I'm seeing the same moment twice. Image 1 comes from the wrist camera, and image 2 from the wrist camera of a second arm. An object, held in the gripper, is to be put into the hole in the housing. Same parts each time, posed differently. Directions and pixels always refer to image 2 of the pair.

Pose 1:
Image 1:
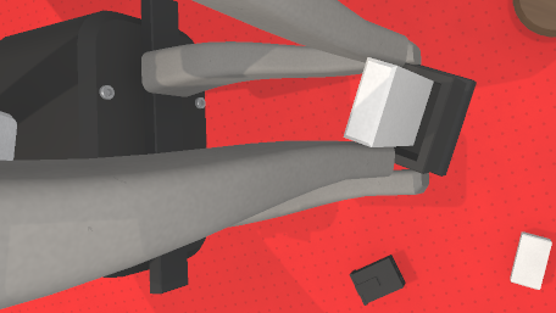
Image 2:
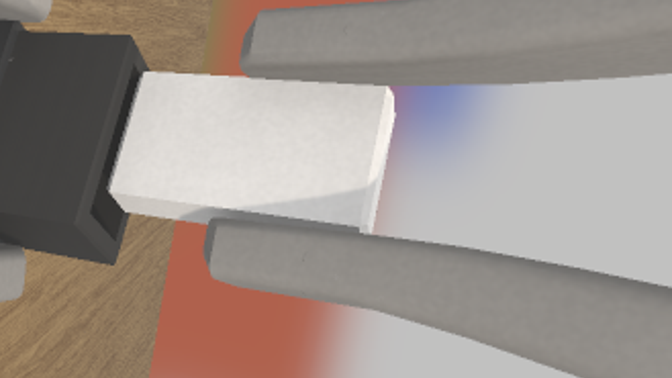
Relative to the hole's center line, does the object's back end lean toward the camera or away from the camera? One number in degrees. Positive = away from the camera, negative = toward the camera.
0

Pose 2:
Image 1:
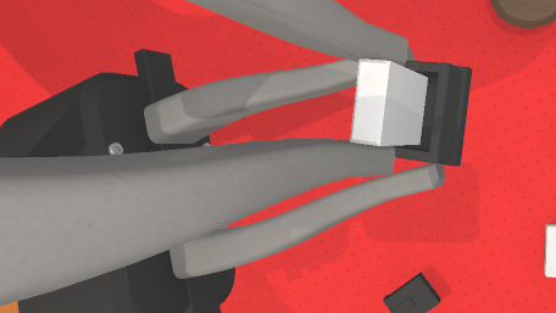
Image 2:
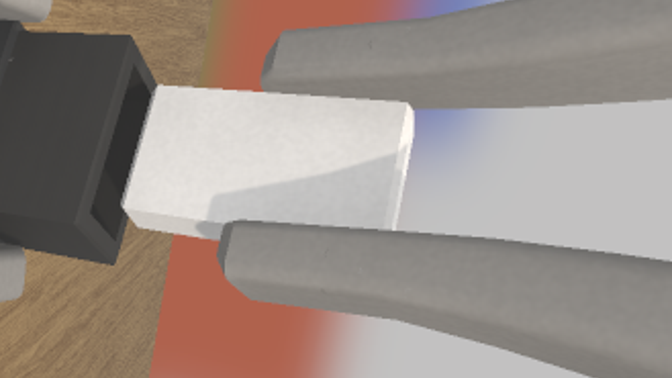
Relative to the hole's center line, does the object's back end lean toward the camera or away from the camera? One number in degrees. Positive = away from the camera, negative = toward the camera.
0

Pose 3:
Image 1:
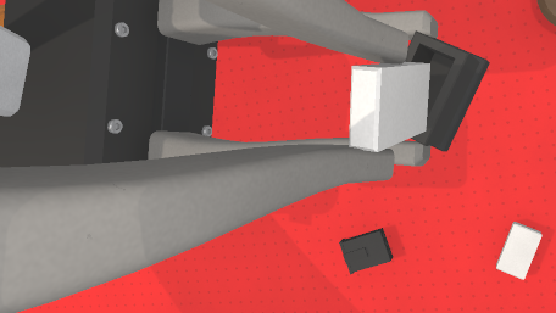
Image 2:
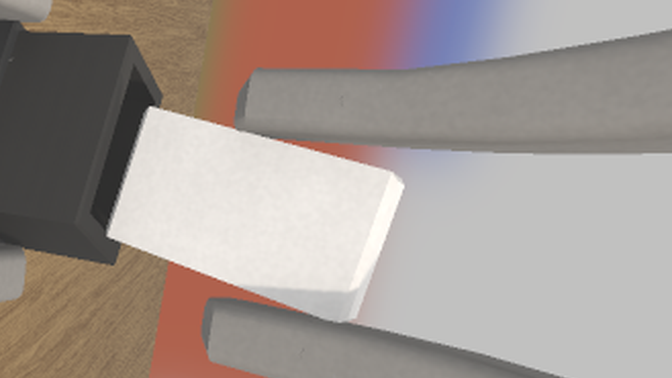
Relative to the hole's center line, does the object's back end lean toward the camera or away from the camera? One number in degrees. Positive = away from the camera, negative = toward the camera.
-4

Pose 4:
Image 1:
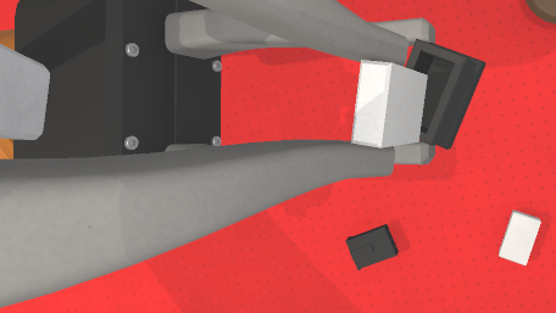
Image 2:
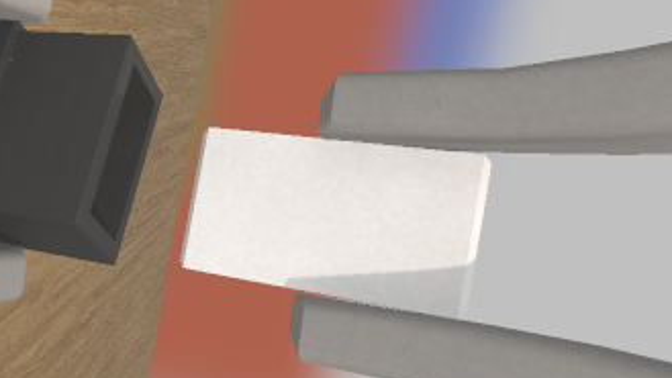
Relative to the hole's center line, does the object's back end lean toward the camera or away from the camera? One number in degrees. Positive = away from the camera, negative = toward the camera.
0
